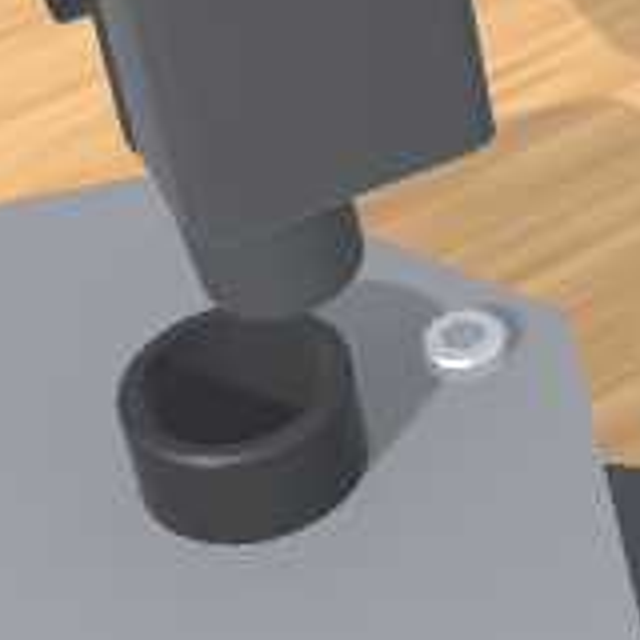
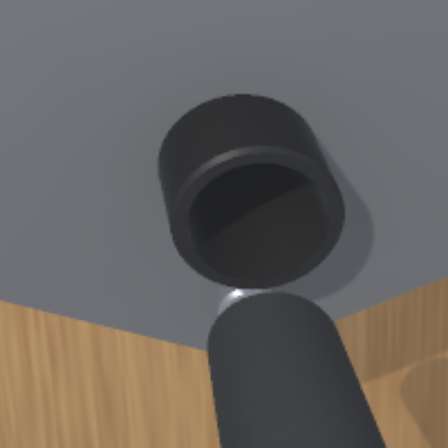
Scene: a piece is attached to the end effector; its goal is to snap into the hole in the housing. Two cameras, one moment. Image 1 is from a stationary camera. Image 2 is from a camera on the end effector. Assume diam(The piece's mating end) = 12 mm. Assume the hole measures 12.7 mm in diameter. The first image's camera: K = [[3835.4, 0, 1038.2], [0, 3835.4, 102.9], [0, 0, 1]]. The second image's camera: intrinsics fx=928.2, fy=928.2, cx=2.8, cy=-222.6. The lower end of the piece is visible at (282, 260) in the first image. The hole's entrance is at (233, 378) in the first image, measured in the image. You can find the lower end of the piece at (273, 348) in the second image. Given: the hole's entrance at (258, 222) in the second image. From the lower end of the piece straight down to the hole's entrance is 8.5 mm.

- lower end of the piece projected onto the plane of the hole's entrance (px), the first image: (304, 354)
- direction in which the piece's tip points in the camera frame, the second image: [0.06, -0.21, 0.98]
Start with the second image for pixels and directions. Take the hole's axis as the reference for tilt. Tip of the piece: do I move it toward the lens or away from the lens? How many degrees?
Toward the lens, 5°
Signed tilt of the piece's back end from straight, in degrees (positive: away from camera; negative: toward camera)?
-5°
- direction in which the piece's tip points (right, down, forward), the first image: [0.08, 0.72, 0.69]
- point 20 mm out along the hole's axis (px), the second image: (330, 437)
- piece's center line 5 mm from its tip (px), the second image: (288, 401)
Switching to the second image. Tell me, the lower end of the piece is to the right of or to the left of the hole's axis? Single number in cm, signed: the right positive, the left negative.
-0.20
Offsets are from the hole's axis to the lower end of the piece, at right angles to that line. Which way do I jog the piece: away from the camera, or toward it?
toward
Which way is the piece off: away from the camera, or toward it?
away
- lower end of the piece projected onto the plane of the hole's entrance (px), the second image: (248, 267)
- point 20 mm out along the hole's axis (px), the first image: (176, 150)
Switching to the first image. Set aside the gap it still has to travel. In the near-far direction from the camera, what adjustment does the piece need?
Move it nearer the camera.
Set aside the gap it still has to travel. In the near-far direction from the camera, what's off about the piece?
It's too far from the camera.
